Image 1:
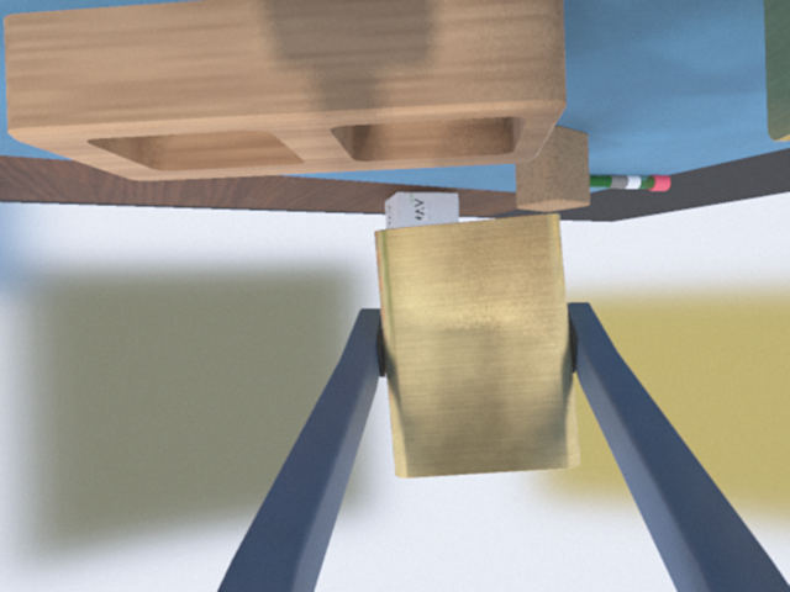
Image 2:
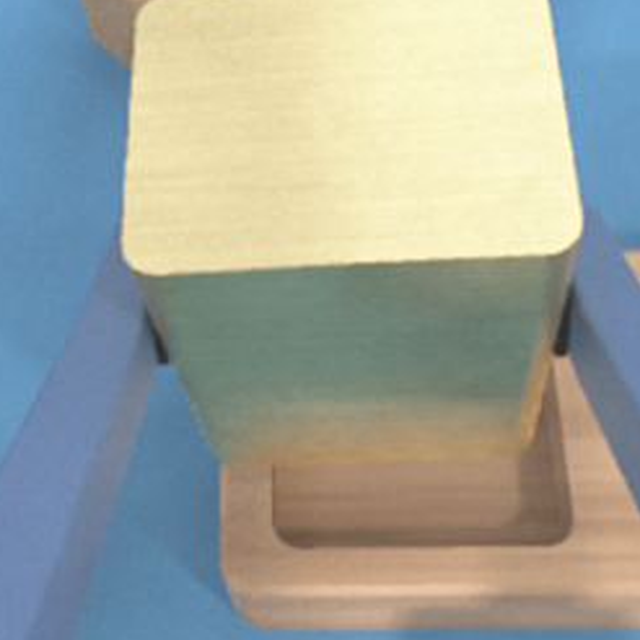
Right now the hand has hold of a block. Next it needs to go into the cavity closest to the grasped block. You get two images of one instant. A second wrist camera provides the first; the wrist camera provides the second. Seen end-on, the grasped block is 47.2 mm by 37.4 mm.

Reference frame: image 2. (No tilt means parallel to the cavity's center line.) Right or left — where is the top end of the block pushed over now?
It is pushed over to the left.

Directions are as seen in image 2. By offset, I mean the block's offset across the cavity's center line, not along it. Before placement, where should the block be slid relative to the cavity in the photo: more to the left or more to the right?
It should be slid more to the right.

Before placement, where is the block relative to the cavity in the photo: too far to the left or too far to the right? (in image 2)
It's too far to the left.

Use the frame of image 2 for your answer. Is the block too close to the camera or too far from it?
Too far

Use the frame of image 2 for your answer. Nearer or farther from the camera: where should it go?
nearer

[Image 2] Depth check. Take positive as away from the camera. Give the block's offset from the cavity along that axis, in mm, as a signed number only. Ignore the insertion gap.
+4.7
